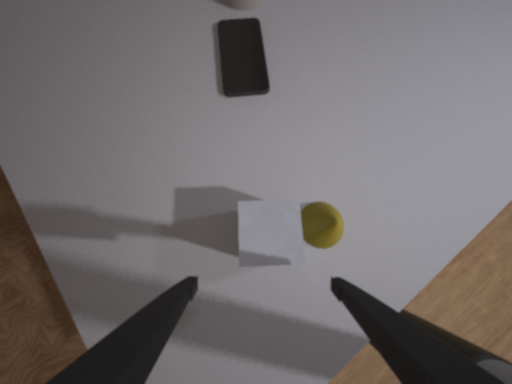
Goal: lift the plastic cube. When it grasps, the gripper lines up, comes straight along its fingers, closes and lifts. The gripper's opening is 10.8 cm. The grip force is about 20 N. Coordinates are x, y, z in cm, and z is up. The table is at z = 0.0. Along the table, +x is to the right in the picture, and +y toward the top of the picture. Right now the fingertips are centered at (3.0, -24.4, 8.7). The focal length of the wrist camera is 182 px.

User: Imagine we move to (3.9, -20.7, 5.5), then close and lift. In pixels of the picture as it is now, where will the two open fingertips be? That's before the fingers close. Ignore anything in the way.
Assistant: (218, 236) and (323, 237)

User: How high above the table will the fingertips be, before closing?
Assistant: 5.5 cm

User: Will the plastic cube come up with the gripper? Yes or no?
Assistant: Yes

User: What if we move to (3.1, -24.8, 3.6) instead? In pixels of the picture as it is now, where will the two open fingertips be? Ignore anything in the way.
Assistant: (212, 274) and (312, 275)

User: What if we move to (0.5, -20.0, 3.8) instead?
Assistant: (191, 229) and (287, 230)

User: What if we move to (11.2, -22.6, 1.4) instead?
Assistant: (283, 251) and (370, 251)

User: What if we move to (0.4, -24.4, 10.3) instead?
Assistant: (156, 288) and (304, 288)

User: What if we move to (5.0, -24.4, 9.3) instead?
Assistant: (222, 284) and (360, 285)

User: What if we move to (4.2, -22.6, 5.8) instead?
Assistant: (220, 255) and (328, 256)

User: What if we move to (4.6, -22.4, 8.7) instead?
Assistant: (219, 257) and (347, 258)

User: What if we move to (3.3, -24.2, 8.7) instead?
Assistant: (202, 279) and (334, 280)
